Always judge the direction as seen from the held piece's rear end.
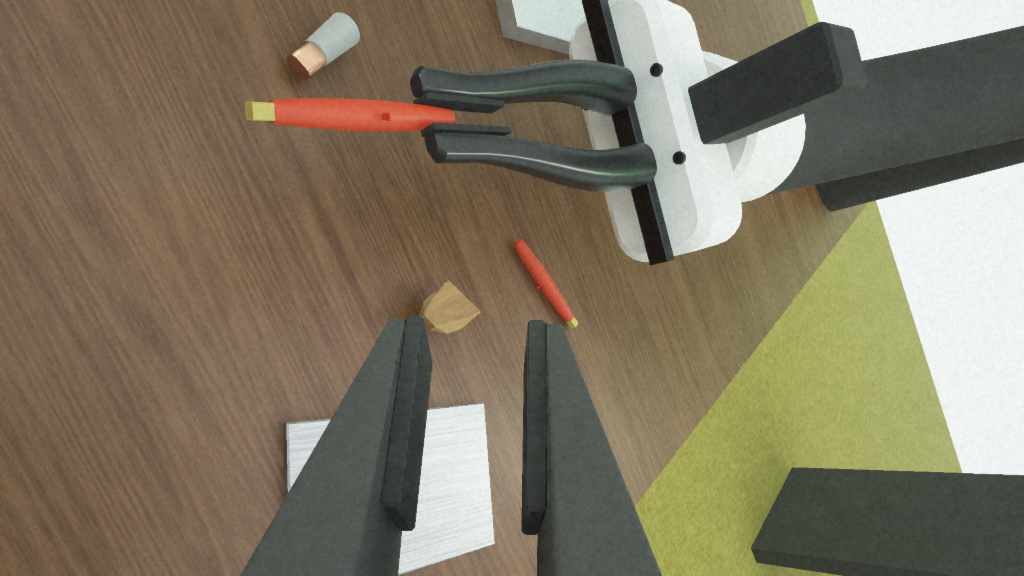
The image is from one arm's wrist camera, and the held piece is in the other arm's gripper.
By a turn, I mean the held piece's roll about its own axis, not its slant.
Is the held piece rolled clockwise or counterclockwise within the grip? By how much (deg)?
24.1 degrees counterclockwise
